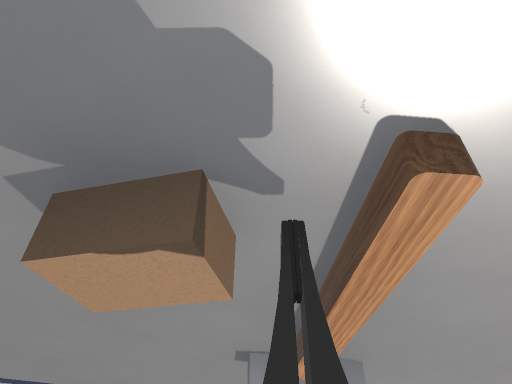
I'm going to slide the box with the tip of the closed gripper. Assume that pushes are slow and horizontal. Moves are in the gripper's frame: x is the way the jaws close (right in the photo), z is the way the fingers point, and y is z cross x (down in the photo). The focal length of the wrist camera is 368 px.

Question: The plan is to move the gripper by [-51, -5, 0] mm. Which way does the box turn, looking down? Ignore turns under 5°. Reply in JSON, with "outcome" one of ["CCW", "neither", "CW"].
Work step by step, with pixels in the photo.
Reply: The push goes from [291, 225] to [146, 218].
In the photo, it goes mostly left.
The center of mass is at [143, 247].
The push's line passes above the center of mass.
Pushing left, above the center of mass, turns it counterclockwise.
Answer: {"outcome": "CCW"}

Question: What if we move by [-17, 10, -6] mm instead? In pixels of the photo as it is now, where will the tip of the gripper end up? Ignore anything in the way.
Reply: [245, 255]
